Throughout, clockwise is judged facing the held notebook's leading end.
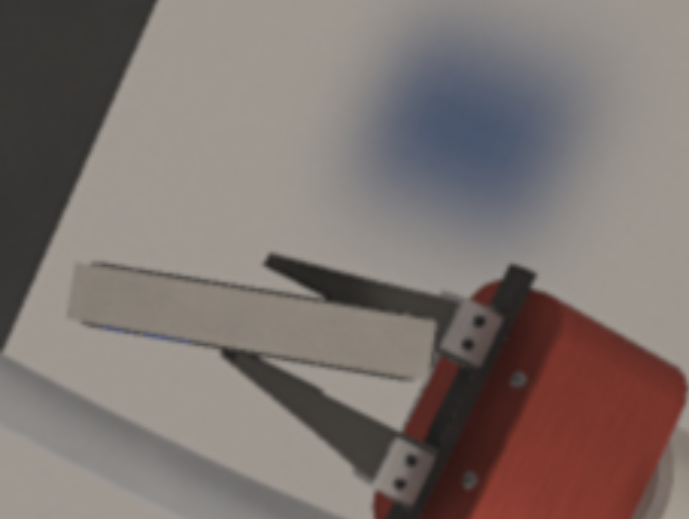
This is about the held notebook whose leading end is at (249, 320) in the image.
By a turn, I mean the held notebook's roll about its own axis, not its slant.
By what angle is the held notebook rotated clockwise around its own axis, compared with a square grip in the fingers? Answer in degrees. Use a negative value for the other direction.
-17.4
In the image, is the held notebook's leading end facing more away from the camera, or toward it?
toward
